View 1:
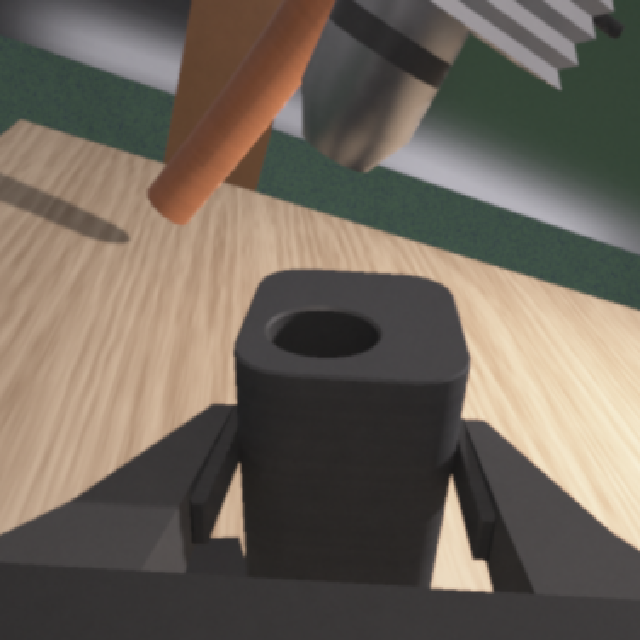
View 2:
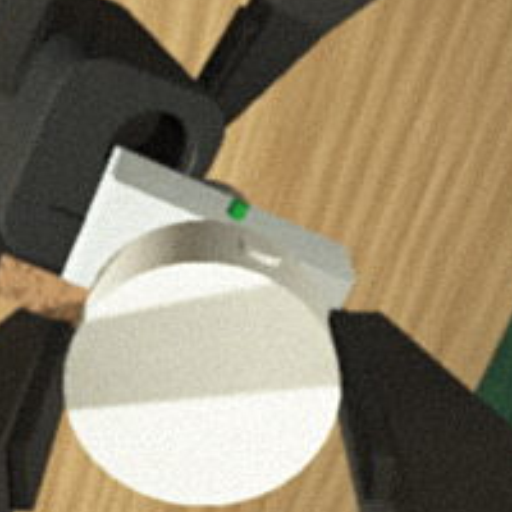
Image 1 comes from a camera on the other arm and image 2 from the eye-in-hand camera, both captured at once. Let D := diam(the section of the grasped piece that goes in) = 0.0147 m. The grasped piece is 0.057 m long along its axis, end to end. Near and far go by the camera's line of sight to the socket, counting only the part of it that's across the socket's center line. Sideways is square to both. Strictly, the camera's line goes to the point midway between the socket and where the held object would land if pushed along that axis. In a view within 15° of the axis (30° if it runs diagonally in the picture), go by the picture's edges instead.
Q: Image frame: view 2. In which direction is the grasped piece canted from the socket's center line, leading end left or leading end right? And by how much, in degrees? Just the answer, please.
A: 12° right
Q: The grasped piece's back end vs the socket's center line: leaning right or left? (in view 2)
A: Left
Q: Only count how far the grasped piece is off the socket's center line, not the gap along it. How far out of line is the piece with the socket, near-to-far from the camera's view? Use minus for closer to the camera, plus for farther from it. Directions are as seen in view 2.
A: -1.9 mm
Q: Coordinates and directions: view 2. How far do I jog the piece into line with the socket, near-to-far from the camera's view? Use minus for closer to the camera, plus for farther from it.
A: +1.9 mm
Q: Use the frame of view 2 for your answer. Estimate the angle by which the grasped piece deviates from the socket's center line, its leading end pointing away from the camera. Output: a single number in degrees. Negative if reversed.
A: 23
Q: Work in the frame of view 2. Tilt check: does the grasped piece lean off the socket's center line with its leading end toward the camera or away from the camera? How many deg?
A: 23° away
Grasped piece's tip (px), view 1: (335, 151)
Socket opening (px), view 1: (323, 330)
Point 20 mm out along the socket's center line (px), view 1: (327, 194)
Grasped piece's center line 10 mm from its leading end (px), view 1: (375, 72)
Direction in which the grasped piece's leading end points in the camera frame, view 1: [-0.48, 0.71, 0.51]
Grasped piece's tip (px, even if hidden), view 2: (206, 214)
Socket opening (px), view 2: (151, 155)
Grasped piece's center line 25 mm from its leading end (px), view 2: (204, 273)
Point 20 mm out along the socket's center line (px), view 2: (191, 209)
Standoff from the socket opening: 25.8 mm
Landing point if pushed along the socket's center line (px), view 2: (152, 143)
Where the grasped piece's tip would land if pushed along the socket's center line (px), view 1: (328, 337)
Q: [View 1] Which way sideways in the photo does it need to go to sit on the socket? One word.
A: left
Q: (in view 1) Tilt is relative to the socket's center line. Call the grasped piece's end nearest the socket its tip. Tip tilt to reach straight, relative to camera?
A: 3° toward the camera.
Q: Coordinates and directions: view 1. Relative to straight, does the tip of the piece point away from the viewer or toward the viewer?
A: away
